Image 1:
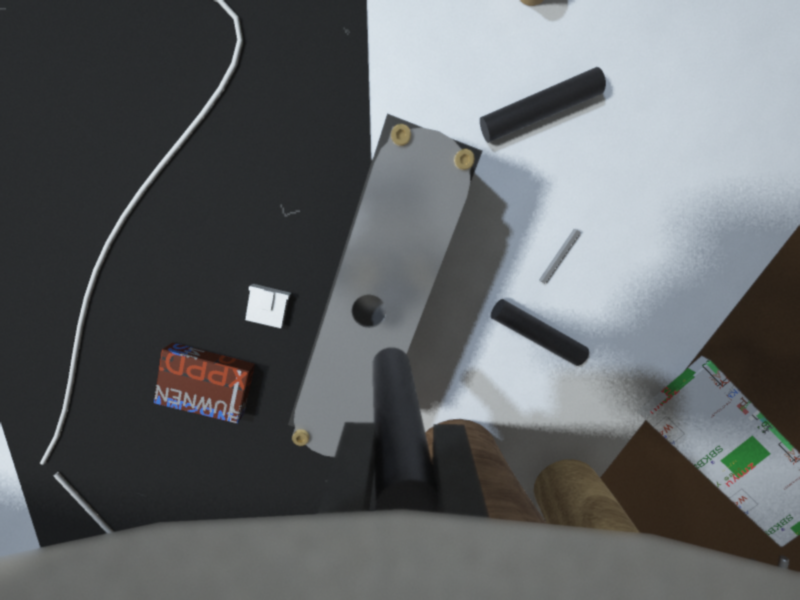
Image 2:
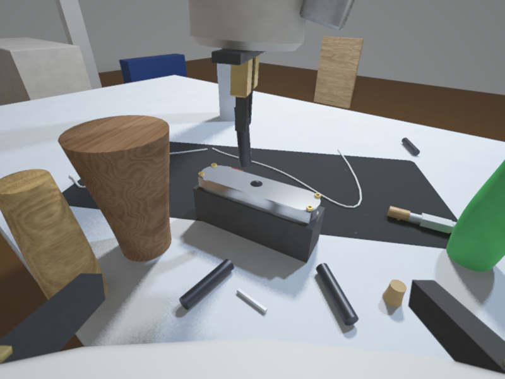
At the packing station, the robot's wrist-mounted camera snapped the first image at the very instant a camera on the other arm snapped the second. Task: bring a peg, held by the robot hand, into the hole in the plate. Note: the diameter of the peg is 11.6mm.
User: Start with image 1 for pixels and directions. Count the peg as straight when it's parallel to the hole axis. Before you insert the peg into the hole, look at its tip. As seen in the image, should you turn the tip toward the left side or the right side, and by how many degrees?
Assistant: The right side, 3.8 degrees
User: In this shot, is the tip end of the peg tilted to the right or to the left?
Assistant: It's tilted to the left.
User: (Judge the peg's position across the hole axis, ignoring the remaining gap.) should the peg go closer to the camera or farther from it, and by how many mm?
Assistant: closer to the camera, 9 mm
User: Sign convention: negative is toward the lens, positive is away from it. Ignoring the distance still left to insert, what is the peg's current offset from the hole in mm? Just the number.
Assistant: 9
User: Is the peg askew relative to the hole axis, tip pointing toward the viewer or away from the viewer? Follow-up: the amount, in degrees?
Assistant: 3.1° toward
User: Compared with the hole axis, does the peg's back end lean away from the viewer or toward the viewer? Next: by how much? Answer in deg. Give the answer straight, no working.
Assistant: 3.1° away
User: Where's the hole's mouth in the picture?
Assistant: x=368, y=311
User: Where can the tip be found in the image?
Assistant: x=391, y=364
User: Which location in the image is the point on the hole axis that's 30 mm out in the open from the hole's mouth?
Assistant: x=362, y=341
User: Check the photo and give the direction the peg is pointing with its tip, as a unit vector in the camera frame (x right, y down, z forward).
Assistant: [-0.08, -0.32, 0.95]
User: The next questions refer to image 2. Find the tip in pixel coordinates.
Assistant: x=245, y=163
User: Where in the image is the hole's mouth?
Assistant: x=256, y=183
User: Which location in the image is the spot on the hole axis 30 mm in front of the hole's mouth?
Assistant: x=257, y=156
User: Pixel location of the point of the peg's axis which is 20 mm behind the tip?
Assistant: x=244, y=144
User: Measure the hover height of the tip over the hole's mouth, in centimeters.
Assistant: 2.6
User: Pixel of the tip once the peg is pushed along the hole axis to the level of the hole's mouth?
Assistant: x=245, y=187
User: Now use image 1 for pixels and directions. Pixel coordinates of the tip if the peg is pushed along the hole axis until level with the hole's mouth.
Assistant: x=391, y=335
